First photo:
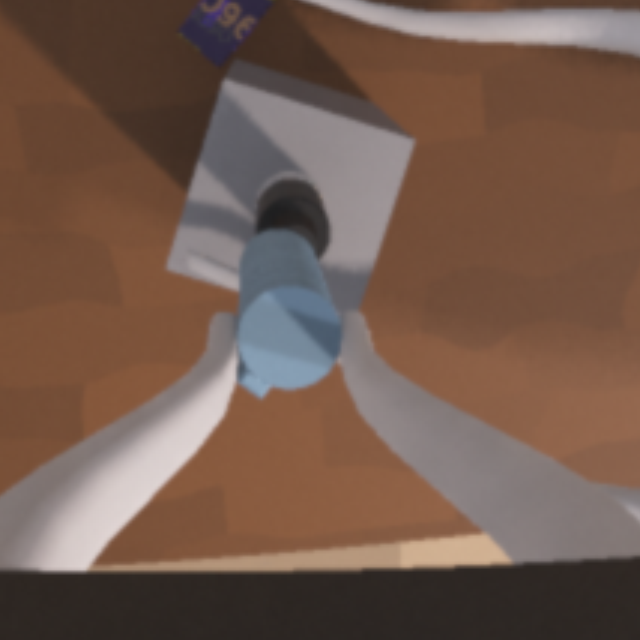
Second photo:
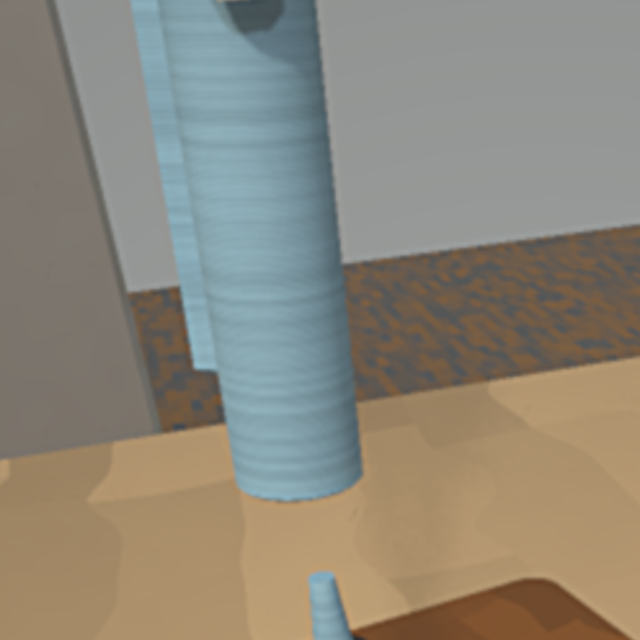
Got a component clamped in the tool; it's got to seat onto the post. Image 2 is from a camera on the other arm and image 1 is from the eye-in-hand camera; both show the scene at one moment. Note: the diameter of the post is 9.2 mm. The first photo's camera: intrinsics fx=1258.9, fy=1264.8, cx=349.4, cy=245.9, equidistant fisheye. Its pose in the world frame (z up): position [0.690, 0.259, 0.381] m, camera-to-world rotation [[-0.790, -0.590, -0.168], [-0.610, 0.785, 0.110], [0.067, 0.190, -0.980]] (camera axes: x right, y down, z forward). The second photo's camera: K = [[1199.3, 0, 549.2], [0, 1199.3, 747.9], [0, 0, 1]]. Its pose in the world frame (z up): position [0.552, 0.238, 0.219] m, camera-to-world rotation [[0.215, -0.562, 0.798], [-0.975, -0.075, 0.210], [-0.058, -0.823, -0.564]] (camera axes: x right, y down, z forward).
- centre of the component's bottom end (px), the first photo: [278, 267]
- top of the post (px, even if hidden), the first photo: [296, 257]
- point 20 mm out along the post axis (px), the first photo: [299, 282]
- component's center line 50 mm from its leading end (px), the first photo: [288, 329]
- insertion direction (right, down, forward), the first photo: [-0.07, -0.19, 0.98]
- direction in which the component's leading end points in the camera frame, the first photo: [-0.08, -0.14, 0.99]
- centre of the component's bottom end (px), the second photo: [300, 478]
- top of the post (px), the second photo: [321, 577]
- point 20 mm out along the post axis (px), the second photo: [287, 391]
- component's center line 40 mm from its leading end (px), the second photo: [241, 32]
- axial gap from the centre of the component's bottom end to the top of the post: 9.9 mm
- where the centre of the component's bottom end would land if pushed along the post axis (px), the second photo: [316, 564]
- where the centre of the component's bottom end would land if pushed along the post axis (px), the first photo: [277, 255]
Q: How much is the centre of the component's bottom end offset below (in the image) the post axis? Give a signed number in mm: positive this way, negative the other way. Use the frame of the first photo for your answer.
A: -0.4
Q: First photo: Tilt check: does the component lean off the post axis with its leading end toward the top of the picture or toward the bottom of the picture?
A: down
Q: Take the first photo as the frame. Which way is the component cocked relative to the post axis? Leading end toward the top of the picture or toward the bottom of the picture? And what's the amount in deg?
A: down, 3 degrees
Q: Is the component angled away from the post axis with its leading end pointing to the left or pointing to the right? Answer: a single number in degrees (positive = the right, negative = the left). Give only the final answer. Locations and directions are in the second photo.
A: -3
